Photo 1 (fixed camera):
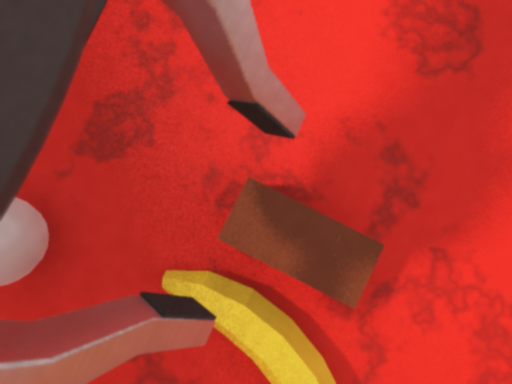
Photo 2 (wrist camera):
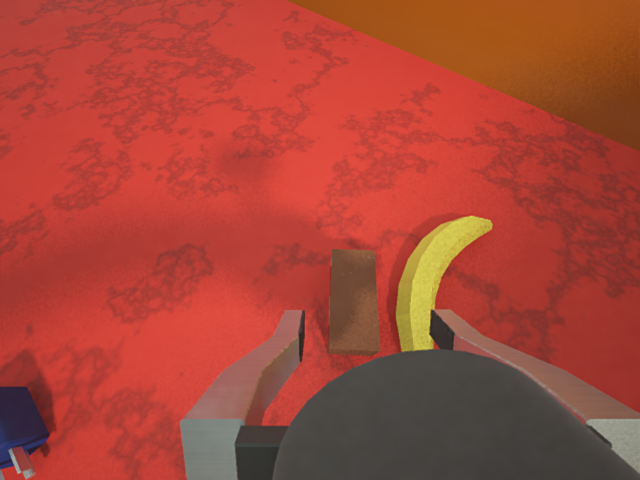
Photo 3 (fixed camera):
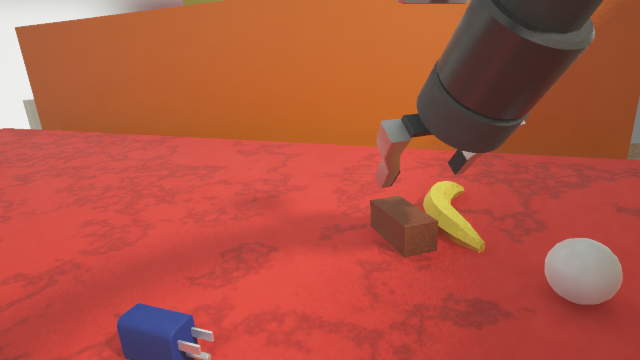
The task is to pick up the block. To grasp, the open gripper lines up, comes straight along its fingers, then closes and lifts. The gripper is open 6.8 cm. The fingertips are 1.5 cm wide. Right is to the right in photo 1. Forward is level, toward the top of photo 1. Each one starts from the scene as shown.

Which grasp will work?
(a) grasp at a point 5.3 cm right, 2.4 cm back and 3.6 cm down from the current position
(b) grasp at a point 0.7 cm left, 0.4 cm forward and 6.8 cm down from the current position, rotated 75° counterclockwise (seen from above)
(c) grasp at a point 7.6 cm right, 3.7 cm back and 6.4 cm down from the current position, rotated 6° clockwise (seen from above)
(c)

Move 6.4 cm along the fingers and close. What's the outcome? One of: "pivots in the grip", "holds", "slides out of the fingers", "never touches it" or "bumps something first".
holds

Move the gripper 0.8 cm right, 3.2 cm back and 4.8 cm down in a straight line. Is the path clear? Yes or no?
No
